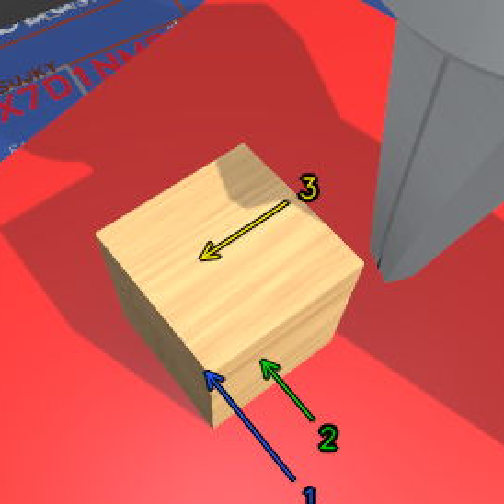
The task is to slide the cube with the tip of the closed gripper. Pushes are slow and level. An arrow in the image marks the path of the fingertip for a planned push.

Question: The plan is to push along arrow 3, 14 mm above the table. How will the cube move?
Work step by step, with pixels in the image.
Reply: The push goes from [286, 202] to [201, 258].
In the image, it goes mostly left.
The center of mass is at [227, 294]. Projected to the push's height, it's at [227, 313].
The push's line passes above the center of mass.
Pushing left, above the center of mass, turns it counterclockwise.
Answer: It slides, and turns counterclockwise by about 35° (seen from above).
